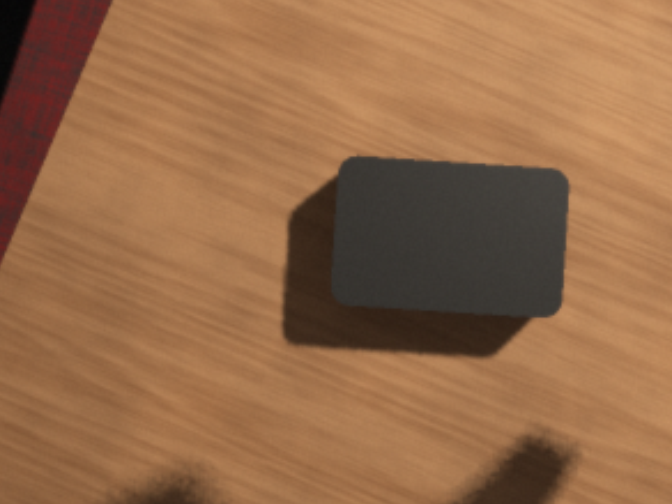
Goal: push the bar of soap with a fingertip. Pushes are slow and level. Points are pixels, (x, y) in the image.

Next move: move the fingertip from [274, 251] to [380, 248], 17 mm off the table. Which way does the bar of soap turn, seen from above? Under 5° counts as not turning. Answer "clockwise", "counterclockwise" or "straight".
straight
